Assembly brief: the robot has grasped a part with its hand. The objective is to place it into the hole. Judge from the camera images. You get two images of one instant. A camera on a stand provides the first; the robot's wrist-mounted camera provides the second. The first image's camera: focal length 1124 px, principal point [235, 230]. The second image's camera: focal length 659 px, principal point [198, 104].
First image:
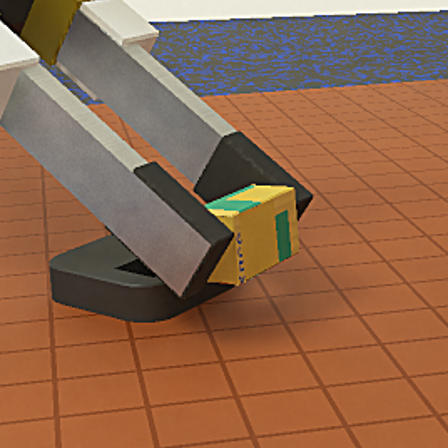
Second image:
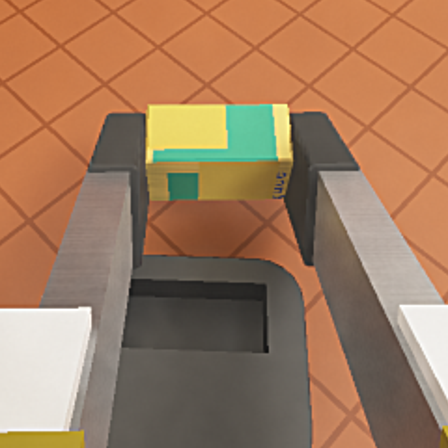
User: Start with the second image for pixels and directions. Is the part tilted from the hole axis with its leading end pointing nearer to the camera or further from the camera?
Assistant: further
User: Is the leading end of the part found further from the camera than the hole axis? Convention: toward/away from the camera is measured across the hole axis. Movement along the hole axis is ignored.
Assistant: yes
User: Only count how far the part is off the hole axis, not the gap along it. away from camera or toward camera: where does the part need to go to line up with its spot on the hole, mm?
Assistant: toward camera, 35.7 mm
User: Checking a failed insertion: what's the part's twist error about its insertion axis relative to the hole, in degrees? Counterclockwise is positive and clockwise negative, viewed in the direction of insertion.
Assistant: 3°
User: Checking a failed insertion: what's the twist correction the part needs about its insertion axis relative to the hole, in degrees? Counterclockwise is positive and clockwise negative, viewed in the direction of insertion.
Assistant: -3°
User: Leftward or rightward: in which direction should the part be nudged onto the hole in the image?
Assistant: Leftward
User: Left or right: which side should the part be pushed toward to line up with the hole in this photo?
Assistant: left
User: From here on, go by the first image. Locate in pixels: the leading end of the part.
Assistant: [249, 266]
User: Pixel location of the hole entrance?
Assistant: [168, 257]
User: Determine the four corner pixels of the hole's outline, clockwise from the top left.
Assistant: [113, 268], [182, 239], [221, 247], [153, 277]
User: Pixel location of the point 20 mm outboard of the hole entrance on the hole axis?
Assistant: [165, 198]
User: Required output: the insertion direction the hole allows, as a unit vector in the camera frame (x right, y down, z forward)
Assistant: [0.04, 0.95, 0.30]
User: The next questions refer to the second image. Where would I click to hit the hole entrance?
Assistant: [192, 314]
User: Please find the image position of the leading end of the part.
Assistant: [216, 173]
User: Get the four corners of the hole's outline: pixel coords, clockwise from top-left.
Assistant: [122, 278], [266, 283], [268, 353], [114, 347]
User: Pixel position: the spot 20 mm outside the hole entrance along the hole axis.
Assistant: [193, 280]
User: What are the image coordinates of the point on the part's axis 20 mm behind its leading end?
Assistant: [218, 133]
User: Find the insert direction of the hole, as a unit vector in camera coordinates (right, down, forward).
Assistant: [-0.01, 0.61, 0.79]
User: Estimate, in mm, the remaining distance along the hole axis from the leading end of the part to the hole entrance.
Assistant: 4.5 mm
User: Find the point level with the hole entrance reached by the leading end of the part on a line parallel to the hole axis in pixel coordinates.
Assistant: [215, 182]
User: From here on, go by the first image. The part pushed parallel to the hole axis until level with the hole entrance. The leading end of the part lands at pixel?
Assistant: [249, 280]
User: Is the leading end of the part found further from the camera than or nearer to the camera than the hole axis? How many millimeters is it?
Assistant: nearer, 26.0 mm
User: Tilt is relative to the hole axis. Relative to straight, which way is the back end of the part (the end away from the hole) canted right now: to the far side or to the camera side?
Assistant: Far side
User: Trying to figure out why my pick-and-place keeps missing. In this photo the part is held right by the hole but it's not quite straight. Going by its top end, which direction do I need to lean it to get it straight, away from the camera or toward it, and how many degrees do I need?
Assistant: Toward the camera, 3°
